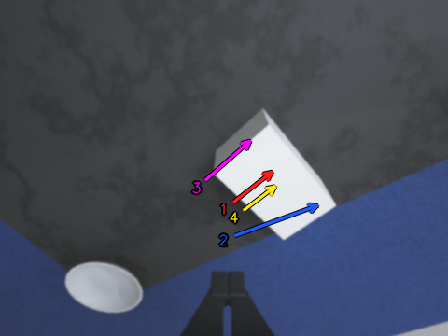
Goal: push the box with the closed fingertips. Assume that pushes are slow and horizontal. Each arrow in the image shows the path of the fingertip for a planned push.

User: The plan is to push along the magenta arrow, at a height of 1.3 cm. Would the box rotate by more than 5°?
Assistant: Yes.
